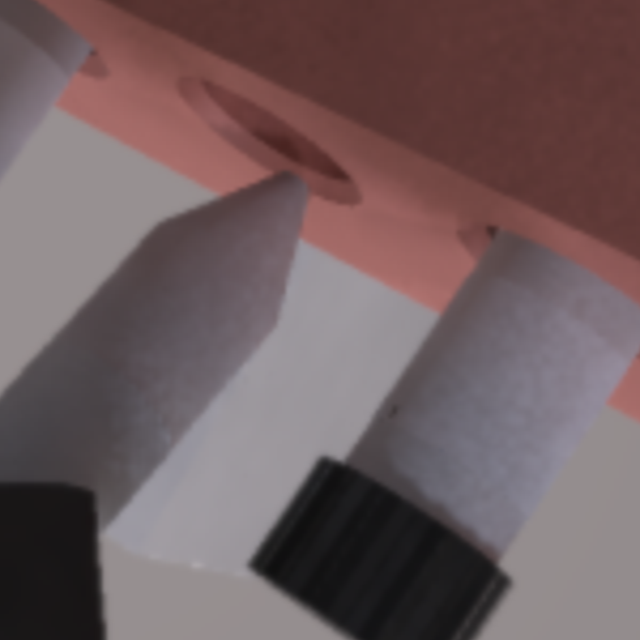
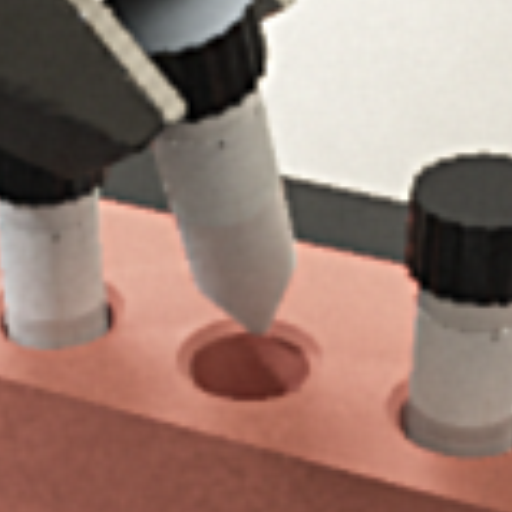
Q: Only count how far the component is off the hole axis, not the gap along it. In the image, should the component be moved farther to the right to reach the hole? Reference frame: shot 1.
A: No
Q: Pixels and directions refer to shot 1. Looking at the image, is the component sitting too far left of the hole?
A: No
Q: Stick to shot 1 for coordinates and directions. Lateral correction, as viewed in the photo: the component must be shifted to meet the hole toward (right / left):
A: Left
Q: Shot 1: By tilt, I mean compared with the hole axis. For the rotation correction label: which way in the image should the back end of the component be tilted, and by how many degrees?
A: Right, 6.0°
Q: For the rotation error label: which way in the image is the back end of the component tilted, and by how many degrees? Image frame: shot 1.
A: Left, 6.0°
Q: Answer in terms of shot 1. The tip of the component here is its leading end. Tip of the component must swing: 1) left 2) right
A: 1
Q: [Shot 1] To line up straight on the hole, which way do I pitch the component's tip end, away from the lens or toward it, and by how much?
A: Toward the lens, 17.8°
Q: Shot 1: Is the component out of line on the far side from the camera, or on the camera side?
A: On the far side from the camera, 4 mm.
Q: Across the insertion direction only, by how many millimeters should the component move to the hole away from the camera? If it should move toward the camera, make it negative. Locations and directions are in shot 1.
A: -4 mm
